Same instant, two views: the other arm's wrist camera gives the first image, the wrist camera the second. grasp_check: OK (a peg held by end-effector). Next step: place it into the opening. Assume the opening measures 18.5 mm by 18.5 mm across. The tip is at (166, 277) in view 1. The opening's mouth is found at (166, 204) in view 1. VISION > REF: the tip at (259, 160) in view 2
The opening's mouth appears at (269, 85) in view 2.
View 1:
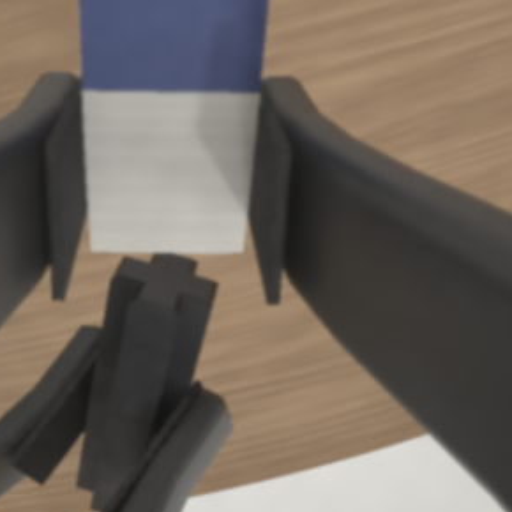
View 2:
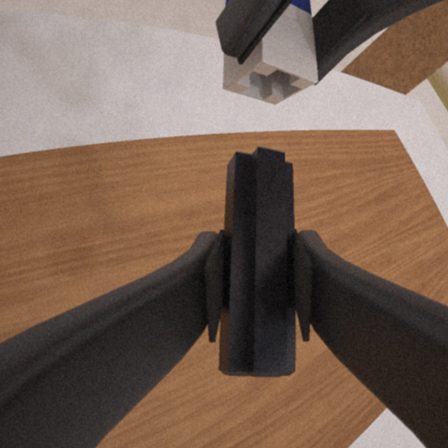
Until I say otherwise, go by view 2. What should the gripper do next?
Tilt the peg's rear end 13 degrees further from the camera, pivoting on its tip. Turn it 15 degrees clockwise, as seen from its rear end. Shift the peg 3.4 mm to the right and 5.4 mm nearer to the camera. Then guide it straight in.

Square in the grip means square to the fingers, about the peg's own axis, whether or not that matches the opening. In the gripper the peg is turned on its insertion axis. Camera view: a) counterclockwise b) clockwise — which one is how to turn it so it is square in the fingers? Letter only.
a

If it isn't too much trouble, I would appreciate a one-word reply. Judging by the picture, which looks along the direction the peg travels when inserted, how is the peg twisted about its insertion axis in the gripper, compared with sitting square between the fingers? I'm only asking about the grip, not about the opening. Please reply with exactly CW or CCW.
CW
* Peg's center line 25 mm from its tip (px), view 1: (144, 377)
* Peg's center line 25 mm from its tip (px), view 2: (258, 239)
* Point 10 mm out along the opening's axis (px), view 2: (270, 115)
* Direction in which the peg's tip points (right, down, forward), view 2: [0.02, -0.94, 0.35]
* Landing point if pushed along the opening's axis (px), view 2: (259, 93)
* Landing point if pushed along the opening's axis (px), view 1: (169, 177)
